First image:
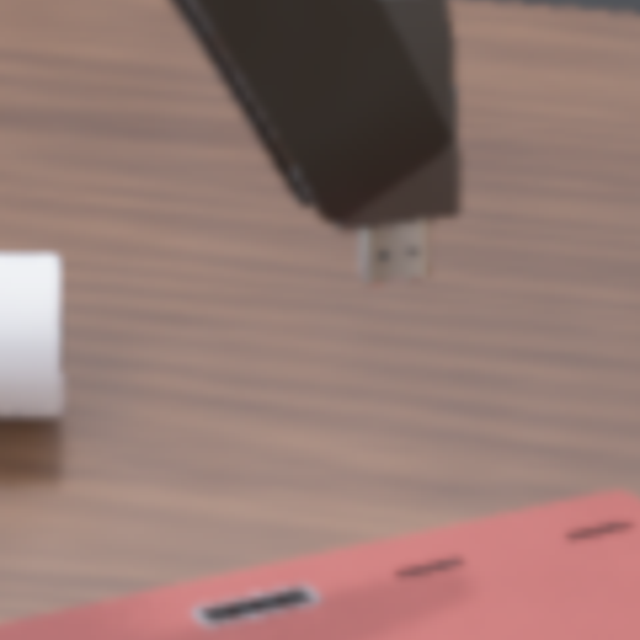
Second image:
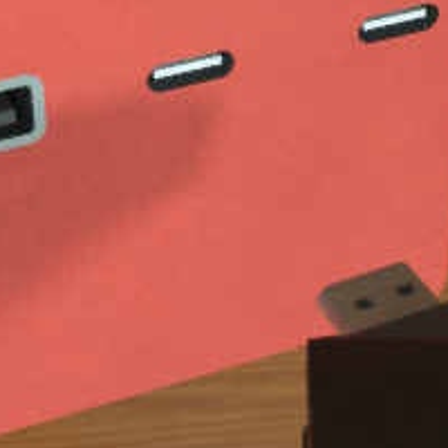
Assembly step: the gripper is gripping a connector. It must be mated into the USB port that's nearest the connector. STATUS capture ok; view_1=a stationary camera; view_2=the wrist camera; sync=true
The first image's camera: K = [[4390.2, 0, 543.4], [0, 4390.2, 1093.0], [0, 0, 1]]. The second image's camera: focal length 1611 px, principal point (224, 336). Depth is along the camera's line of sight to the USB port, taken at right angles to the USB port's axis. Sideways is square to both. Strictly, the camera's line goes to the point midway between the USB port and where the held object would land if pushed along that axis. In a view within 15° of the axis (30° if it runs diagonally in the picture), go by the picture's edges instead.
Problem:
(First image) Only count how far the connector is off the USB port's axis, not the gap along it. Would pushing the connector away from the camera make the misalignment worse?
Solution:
Yes
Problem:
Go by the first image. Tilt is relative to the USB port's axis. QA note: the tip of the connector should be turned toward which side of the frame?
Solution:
Right
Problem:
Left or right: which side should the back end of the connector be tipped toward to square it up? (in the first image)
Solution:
Left
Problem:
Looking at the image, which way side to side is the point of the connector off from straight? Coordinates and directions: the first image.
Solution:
Left
